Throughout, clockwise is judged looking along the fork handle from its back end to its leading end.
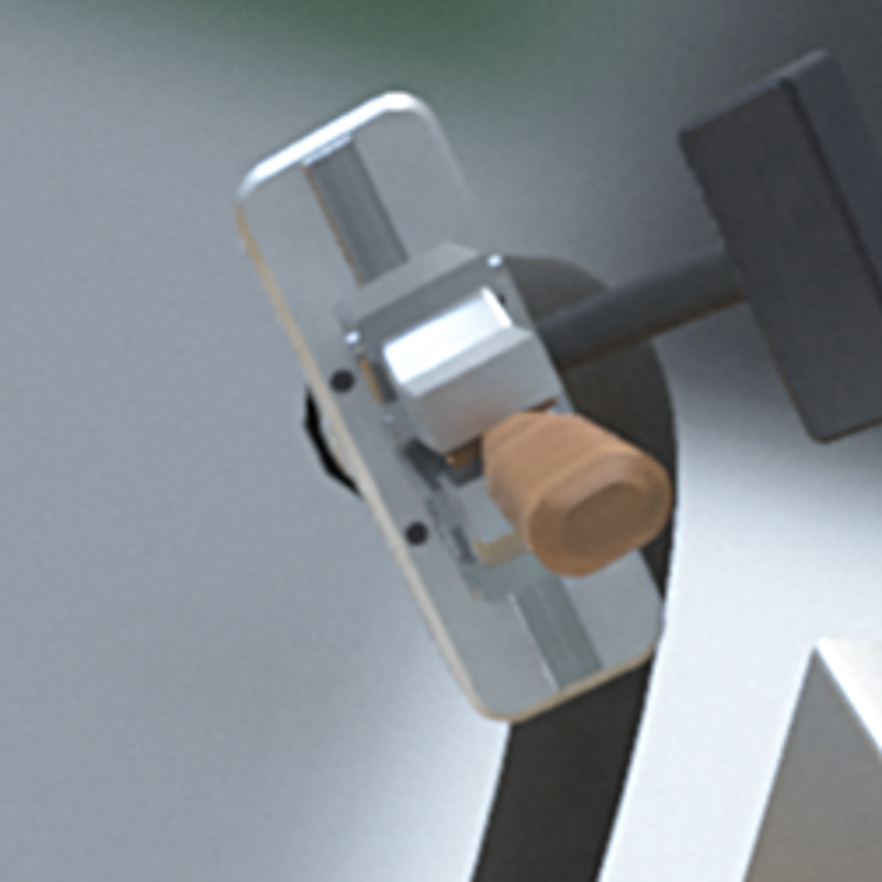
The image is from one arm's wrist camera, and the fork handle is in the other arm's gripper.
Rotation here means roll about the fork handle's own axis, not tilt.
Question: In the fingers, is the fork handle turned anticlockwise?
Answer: No

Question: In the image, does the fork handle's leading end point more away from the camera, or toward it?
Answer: Toward

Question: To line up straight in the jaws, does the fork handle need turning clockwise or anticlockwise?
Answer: Anticlockwise
